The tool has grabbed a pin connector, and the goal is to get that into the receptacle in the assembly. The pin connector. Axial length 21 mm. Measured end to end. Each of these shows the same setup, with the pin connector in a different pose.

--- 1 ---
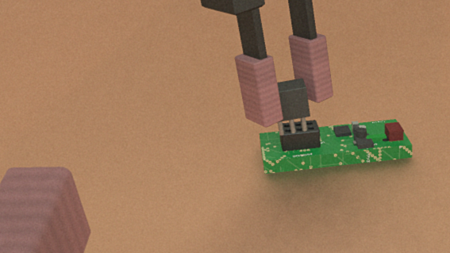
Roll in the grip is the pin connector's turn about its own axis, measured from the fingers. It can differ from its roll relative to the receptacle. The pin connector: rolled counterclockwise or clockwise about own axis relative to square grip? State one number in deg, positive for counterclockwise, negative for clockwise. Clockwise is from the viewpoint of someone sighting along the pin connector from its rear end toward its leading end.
-32

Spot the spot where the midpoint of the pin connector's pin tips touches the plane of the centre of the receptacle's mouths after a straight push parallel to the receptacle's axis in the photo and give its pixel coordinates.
(292, 131)

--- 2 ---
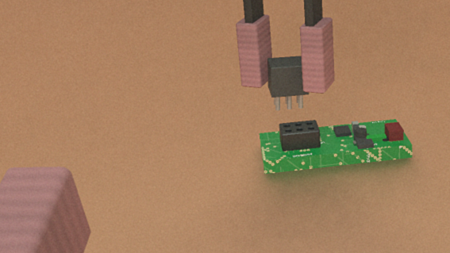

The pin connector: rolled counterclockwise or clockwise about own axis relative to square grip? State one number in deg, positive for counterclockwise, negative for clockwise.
30

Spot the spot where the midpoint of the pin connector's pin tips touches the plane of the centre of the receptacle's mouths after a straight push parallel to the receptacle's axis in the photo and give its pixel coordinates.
(289, 127)

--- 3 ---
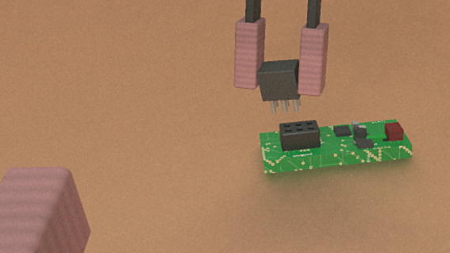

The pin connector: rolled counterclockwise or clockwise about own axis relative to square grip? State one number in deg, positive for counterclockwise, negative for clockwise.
1

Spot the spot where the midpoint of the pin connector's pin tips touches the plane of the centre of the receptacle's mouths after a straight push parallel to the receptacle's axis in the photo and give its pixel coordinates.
(287, 128)

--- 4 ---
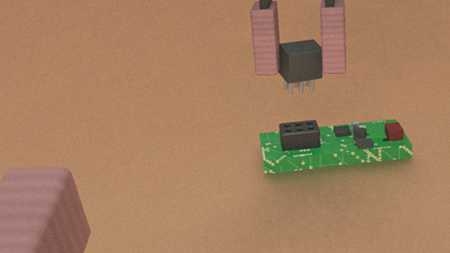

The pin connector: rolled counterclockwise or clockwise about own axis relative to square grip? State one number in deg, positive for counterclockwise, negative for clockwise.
28

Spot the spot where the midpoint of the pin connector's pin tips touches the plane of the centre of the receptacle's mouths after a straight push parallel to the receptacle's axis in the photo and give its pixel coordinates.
(300, 125)

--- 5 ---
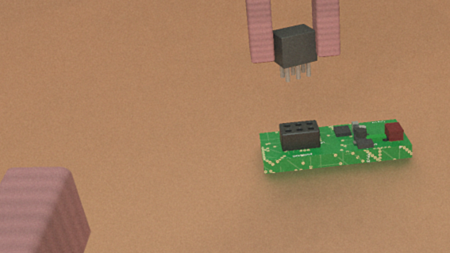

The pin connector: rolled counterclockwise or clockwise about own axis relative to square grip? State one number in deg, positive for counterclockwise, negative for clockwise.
20

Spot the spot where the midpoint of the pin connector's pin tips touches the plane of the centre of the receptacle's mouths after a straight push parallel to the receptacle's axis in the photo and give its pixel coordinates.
(298, 125)

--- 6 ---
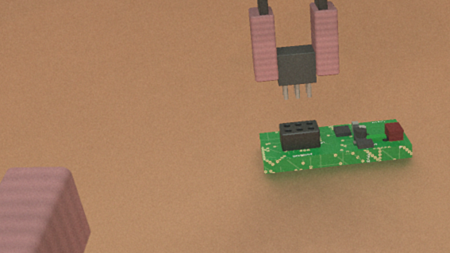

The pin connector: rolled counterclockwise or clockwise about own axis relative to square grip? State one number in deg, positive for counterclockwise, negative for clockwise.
0

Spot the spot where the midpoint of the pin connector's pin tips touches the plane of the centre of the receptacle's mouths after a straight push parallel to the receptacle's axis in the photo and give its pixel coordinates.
(299, 126)

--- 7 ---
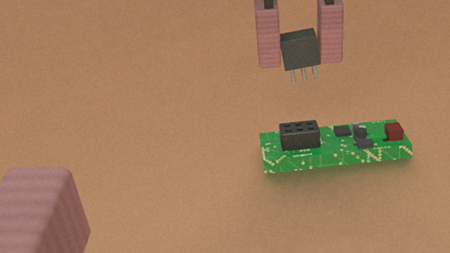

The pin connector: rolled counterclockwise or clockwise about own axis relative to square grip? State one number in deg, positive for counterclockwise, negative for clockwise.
0

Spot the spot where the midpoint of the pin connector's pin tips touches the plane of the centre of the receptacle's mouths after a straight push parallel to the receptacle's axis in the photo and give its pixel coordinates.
(306, 114)

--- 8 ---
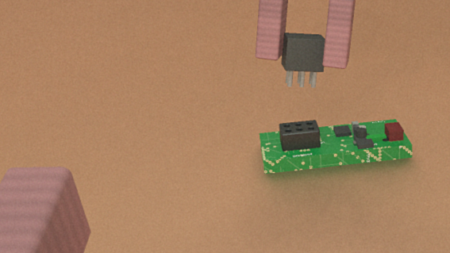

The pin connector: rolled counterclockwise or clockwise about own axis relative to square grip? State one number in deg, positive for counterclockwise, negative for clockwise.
19

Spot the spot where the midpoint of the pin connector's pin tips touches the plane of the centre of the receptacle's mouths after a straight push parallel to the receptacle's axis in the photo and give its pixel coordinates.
(303, 132)
